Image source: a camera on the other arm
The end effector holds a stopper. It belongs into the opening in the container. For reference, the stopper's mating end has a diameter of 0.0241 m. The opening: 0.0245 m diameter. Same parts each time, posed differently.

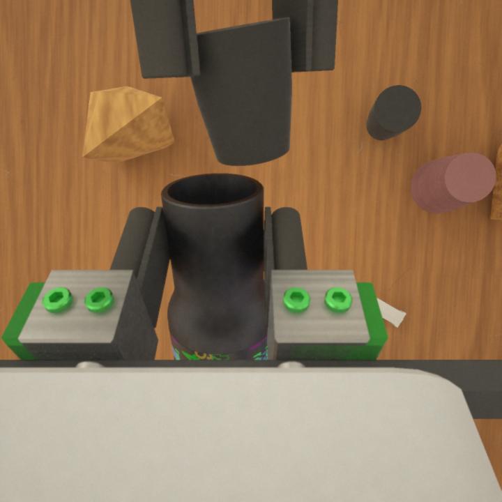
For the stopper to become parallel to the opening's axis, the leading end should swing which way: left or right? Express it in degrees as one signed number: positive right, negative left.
-8
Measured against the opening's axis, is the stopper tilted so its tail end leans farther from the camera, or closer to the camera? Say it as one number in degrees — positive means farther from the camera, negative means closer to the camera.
-3
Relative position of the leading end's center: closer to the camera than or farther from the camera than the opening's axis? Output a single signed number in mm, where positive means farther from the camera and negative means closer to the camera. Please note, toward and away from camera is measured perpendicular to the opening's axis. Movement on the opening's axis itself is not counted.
4.2
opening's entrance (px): (212, 188)

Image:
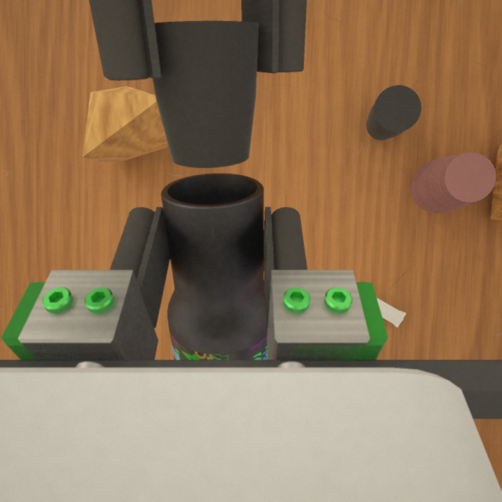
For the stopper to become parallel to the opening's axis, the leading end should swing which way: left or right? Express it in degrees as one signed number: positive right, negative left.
0
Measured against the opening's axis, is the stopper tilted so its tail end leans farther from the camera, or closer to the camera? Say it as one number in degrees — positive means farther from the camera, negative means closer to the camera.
0
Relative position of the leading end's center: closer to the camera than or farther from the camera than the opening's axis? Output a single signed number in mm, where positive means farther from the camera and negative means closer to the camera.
-0.1
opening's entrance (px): (212, 188)

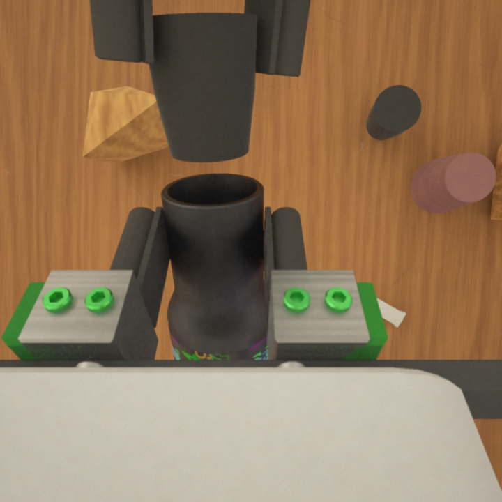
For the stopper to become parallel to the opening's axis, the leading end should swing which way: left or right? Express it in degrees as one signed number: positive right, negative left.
0
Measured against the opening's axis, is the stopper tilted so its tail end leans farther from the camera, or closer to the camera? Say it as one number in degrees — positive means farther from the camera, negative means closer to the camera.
0
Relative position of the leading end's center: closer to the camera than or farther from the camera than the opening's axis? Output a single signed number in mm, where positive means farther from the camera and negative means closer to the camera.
-0.1
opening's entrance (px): (212, 188)

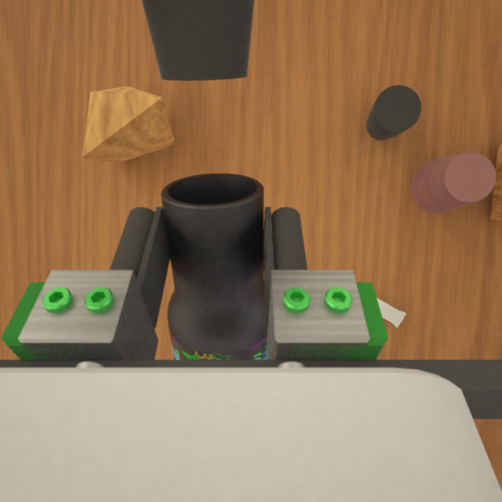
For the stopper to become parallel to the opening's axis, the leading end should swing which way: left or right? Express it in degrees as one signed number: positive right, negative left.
0
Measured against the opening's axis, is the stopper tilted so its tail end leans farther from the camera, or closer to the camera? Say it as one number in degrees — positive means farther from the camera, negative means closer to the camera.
0
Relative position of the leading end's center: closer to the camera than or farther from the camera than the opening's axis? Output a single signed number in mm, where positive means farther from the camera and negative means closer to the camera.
0.0
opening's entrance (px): (212, 188)

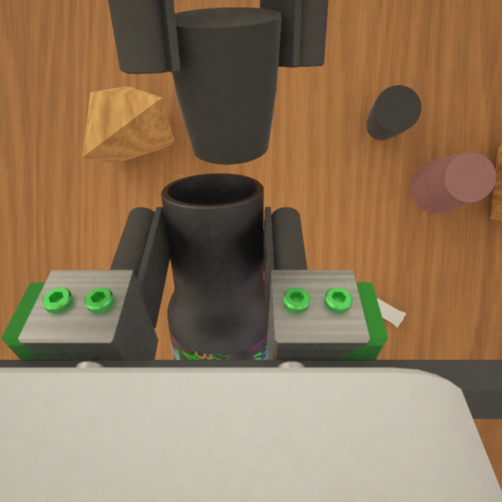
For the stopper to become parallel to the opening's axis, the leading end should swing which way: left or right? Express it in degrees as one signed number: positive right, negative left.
-2
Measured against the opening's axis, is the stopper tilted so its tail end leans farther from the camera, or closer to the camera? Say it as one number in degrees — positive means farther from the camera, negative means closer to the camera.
-12
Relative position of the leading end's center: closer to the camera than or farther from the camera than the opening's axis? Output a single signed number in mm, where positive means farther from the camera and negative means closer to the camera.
2.3
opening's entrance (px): (212, 188)

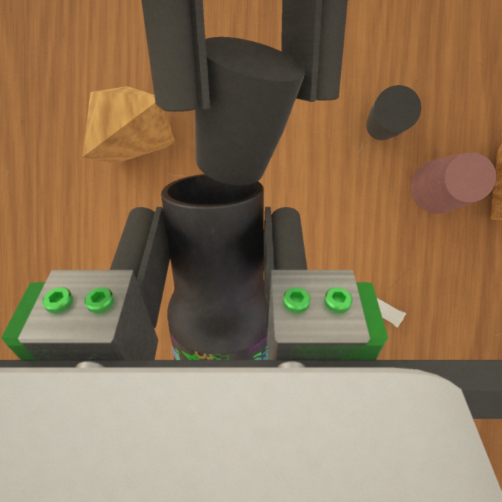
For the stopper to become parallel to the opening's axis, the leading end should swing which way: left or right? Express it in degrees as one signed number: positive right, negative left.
13
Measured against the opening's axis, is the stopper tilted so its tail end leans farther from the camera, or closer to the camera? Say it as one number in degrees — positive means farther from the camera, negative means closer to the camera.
-17
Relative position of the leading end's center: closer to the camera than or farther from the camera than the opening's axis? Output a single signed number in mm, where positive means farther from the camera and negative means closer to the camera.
9.1
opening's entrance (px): (212, 188)

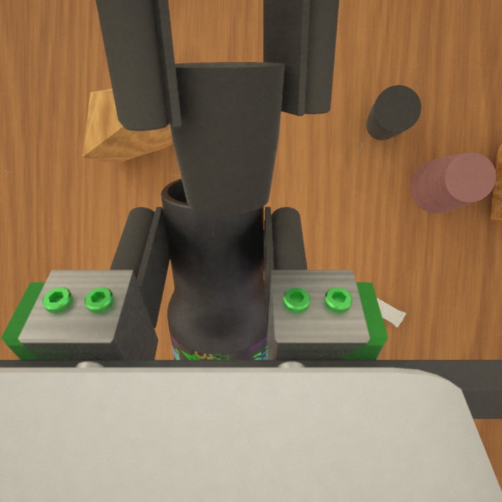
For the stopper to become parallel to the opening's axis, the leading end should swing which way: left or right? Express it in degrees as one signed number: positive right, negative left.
1
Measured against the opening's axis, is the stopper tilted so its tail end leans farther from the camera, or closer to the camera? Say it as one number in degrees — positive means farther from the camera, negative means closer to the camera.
0
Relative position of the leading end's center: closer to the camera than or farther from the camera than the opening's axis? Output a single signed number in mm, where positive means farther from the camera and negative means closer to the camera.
-10.8
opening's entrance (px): (212, 188)

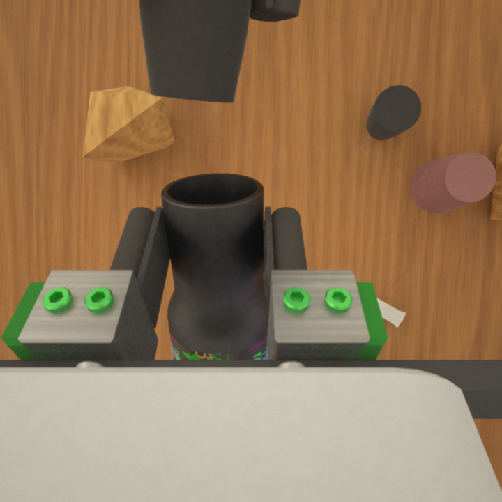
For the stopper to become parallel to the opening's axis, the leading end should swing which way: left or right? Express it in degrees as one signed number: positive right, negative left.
7
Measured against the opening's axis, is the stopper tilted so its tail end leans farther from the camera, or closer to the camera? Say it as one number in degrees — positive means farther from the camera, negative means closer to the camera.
4
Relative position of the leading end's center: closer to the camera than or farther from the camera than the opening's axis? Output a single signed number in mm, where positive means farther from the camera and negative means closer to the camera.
1.6
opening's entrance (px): (212, 188)
